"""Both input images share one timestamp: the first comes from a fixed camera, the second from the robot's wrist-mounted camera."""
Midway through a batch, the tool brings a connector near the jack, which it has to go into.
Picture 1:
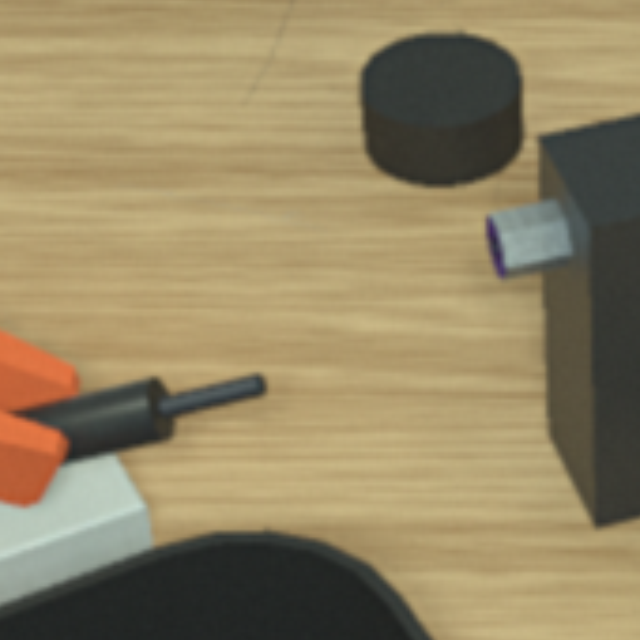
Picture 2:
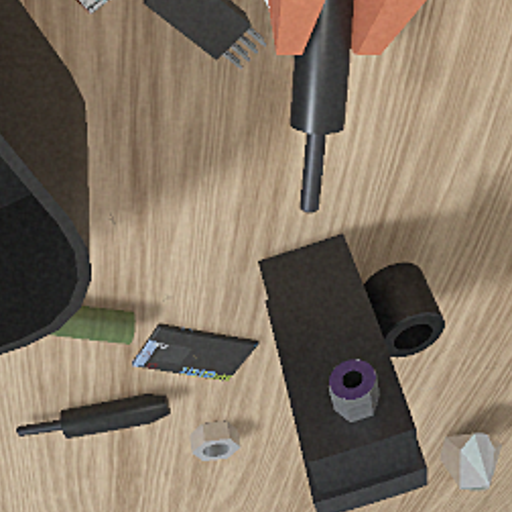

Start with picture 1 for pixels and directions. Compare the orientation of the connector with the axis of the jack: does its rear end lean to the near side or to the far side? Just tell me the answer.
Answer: far side
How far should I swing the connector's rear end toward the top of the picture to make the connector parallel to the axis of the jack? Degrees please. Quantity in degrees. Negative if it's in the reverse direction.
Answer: +1
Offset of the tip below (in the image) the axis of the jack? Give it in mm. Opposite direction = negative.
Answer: +13.0
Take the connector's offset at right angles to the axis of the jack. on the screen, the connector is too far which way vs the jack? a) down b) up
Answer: a
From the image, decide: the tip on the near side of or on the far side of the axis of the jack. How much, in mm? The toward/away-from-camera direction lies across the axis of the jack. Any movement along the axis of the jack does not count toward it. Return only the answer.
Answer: far side, 11.7 mm
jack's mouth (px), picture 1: [495, 247]
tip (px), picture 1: [264, 384]
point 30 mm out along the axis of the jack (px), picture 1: [314, 288]
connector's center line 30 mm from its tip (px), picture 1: [94, 424]
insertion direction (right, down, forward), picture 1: [0.94, -0.22, 0.26]
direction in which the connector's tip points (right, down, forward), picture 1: [0.95, -0.23, -0.21]
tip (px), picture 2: [308, 210]
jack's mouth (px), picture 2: [352, 379]
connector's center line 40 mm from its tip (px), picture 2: [324, 12]
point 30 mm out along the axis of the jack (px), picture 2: [336, 303]
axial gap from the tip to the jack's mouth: 39.6 mm
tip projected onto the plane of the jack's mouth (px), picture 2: [335, 320]
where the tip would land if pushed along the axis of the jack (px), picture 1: [498, 329]
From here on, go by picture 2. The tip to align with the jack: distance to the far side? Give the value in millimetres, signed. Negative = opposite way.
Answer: -17.5
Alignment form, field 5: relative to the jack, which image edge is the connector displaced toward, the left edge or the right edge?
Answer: Left edge
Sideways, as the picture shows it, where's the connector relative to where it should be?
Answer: Too far left
